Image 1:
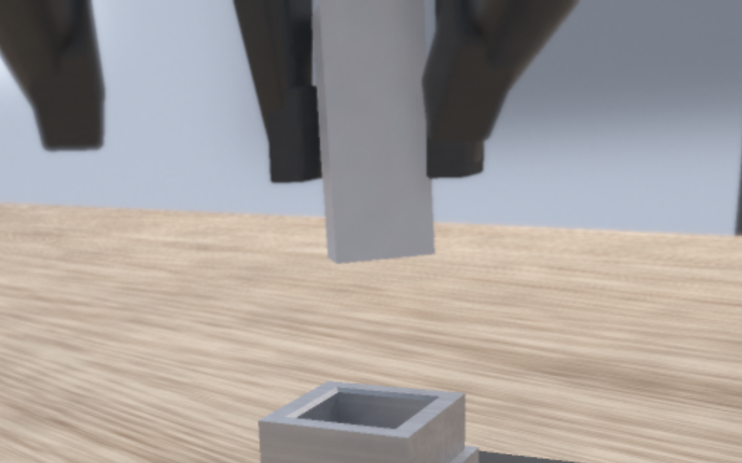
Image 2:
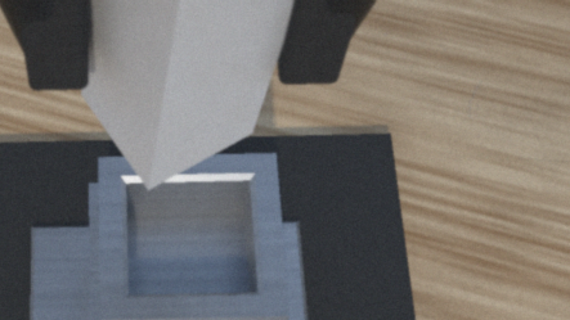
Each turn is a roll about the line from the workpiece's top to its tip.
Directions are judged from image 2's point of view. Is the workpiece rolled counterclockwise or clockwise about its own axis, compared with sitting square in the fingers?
counterclockwise

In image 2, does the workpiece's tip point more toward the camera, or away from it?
away

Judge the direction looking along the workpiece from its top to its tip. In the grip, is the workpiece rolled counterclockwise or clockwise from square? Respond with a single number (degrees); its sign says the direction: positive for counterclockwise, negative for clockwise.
31

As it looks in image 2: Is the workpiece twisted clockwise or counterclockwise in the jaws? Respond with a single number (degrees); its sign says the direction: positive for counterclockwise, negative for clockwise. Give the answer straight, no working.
31

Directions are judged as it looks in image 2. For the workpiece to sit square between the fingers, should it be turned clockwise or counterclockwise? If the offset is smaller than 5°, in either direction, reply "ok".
clockwise
